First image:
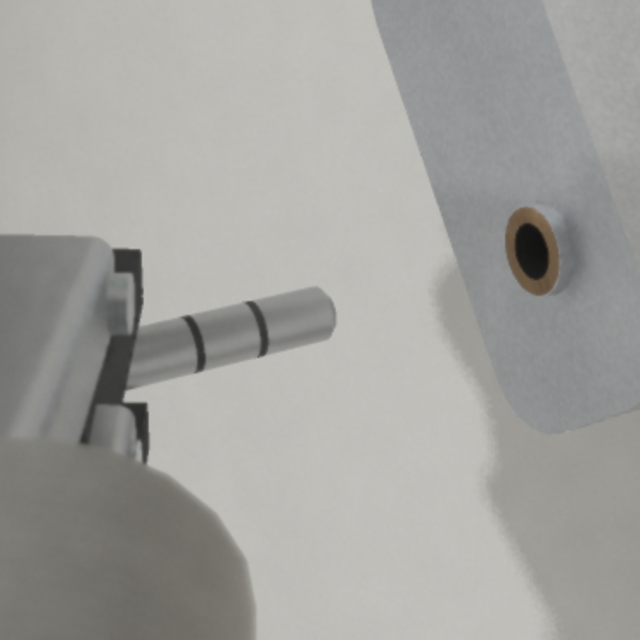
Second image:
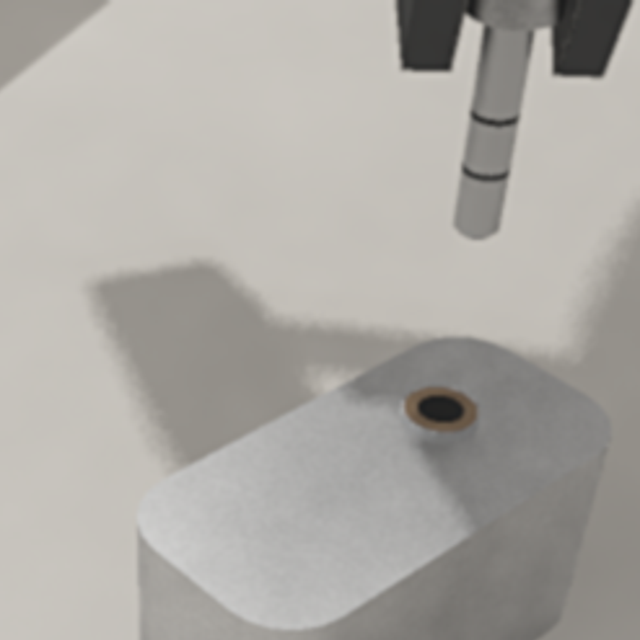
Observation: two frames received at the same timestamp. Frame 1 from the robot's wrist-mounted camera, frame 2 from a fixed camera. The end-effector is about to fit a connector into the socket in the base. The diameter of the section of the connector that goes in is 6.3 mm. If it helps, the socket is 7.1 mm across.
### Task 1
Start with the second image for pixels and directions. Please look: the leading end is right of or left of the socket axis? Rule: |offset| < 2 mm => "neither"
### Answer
neither
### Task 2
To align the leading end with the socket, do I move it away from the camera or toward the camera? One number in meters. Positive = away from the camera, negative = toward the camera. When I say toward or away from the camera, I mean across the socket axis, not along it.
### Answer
-0.0012
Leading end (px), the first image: x=327, y=311
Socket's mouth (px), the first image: x=531, y=251
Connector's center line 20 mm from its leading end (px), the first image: x=163, y=350
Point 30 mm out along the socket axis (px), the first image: x=315, y=302
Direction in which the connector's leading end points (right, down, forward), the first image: [0.89, -0.22, 0.41]
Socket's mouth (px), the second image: x=440, y=409
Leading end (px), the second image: x=475, y=231
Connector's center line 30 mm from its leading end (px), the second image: x=512, y=8
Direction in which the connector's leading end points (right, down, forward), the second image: [-0.02, 0.70, 0.72]
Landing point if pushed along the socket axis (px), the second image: x=446, y=405
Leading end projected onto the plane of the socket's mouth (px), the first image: x=535, y=261
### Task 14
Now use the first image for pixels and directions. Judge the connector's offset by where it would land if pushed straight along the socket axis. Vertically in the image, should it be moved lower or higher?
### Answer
Higher
